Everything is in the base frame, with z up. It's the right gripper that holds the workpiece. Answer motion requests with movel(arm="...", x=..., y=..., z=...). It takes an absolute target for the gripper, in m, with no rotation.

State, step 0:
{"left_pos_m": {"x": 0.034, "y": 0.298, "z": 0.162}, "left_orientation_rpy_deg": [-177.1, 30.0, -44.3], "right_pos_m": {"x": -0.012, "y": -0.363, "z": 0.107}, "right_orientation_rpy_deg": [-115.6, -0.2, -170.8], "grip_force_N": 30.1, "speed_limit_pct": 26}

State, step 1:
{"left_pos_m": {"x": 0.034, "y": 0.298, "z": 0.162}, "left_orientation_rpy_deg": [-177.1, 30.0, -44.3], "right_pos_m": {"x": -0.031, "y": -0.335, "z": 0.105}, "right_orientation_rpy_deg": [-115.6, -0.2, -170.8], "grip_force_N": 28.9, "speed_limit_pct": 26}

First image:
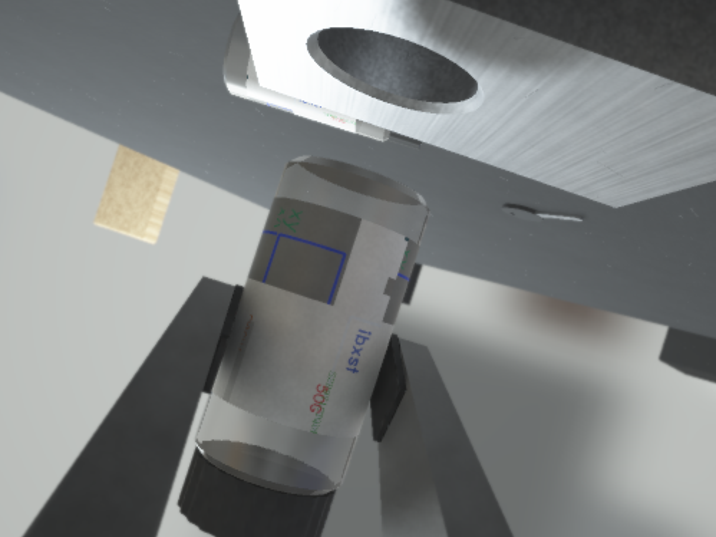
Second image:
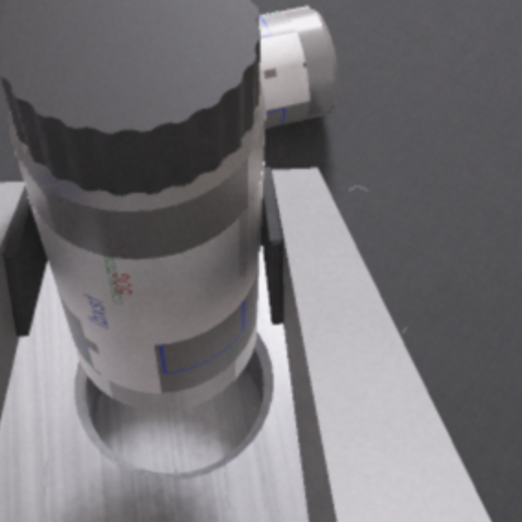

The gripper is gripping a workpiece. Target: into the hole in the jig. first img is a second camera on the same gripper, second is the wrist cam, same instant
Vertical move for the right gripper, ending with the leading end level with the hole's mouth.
movel(arm="right", x=-0.031, y=-0.335, z=0.080)
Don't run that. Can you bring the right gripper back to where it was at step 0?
movel(arm="right", x=-0.012, y=-0.363, z=0.107)
